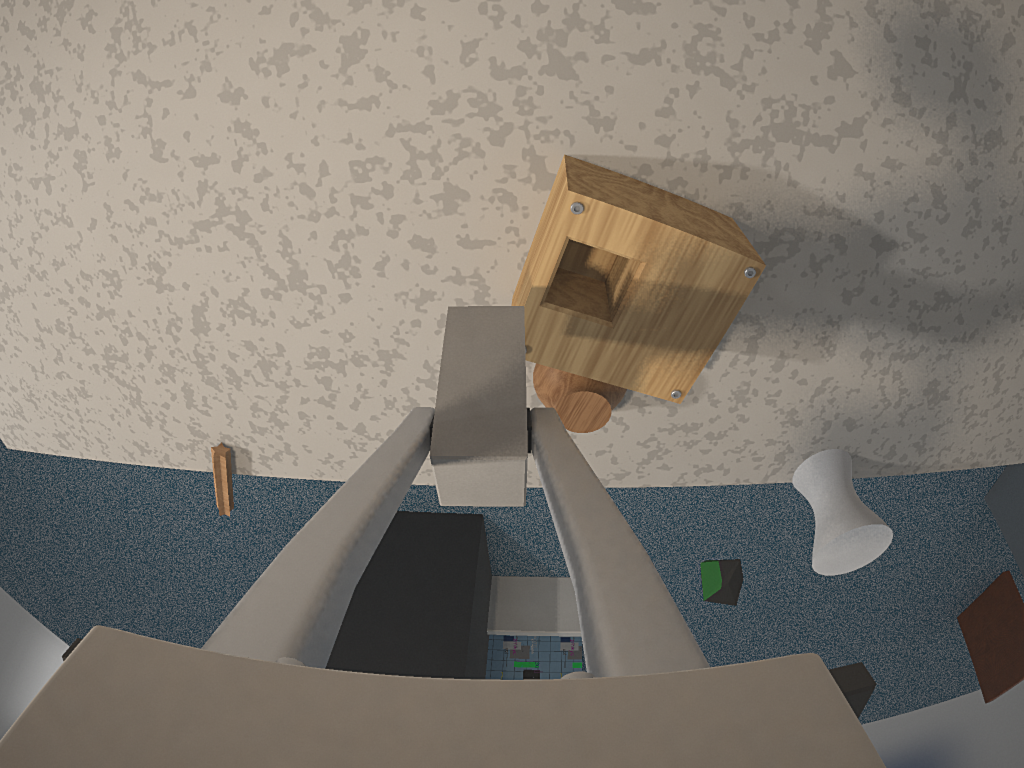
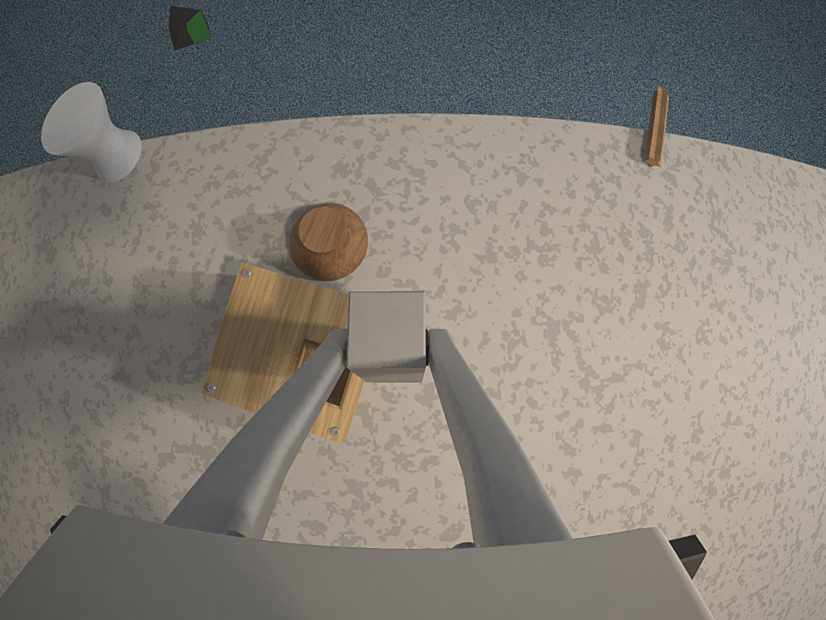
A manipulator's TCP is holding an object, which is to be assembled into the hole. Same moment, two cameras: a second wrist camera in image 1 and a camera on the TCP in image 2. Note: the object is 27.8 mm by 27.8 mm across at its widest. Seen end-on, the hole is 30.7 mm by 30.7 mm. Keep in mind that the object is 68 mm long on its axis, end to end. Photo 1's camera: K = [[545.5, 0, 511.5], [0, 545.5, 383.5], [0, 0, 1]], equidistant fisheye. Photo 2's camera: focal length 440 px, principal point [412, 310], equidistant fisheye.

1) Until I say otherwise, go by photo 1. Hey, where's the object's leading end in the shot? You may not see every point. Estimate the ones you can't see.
[487, 333]
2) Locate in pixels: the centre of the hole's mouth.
[591, 284]
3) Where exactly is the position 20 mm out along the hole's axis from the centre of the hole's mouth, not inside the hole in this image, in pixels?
[595, 310]
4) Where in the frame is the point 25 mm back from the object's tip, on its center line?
[485, 380]
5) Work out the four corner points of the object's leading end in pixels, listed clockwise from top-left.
[450, 306], [522, 306], [521, 357], [455, 357]
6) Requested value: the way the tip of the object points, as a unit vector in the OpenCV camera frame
[0.00, -0.73, 0.68]
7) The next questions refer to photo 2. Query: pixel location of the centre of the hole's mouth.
[320, 372]
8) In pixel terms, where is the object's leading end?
[394, 355]
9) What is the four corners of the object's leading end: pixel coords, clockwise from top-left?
[368, 329], [420, 329], [420, 381], [367, 381]
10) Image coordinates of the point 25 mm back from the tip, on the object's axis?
[391, 347]
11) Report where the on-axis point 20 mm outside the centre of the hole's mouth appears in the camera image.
[315, 373]
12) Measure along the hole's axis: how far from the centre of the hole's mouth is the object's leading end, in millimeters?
23.6 mm
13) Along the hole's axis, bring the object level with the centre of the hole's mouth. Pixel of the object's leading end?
[393, 355]
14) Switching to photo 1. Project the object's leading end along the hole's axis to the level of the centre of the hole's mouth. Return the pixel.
[492, 301]
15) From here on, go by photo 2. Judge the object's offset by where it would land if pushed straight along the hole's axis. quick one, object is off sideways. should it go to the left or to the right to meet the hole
to the left
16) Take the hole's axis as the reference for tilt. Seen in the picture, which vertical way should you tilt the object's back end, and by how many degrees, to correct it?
Down, 7°
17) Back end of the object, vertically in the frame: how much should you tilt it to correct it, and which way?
7°, down
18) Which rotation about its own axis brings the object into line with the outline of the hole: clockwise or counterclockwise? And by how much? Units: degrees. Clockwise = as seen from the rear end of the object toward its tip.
17° clockwise
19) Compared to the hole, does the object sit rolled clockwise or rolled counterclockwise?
Counterclockwise
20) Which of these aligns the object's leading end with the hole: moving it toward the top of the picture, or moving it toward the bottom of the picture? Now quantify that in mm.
9.8 mm down
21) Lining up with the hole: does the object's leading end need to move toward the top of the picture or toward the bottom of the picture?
Down
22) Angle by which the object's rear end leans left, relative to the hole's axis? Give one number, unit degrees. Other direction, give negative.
+3
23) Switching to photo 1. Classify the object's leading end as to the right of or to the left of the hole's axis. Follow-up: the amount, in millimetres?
40.9 mm left
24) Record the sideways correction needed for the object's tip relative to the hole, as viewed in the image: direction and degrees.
Right, 3°
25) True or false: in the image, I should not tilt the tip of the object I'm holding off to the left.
True
